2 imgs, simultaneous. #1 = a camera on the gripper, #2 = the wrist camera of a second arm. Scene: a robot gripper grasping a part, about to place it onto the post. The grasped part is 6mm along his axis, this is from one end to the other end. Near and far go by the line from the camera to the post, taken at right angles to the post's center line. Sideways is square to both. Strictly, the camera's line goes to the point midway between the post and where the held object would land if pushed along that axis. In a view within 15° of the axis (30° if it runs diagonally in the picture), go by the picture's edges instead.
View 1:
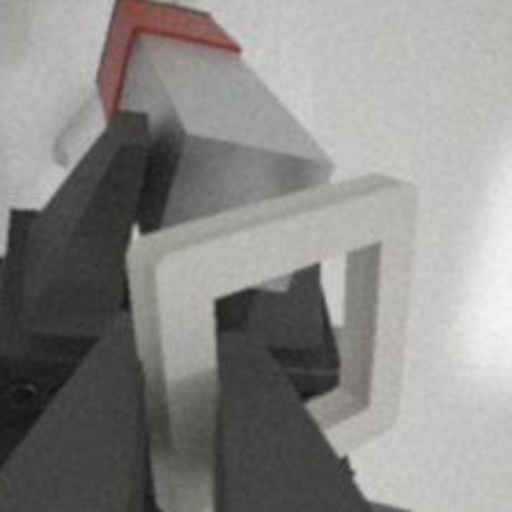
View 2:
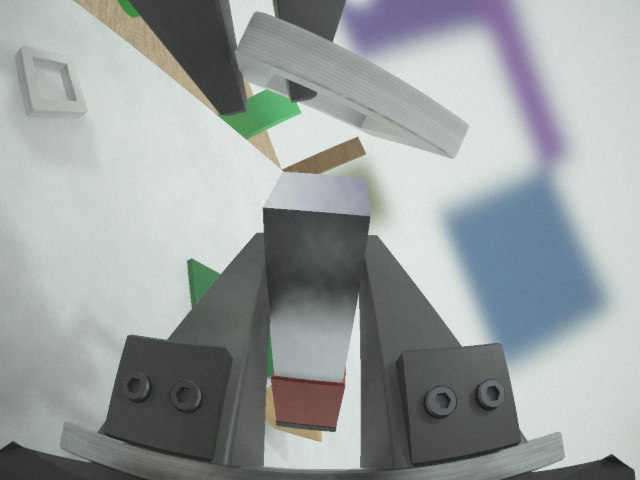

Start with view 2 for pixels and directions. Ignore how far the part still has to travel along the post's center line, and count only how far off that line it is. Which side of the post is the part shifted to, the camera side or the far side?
The camera side, 6 mm.

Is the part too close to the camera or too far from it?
Too close

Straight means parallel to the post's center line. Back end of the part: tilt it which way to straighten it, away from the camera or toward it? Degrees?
Toward the camera, 14°

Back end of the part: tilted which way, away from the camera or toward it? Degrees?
Away from the camera, 14°

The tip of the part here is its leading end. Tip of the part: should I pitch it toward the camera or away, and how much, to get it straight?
Away, 14°

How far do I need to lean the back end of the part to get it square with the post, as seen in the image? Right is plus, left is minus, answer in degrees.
-20°

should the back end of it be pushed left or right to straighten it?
left

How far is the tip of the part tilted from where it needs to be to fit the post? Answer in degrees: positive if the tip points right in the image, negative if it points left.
-20°
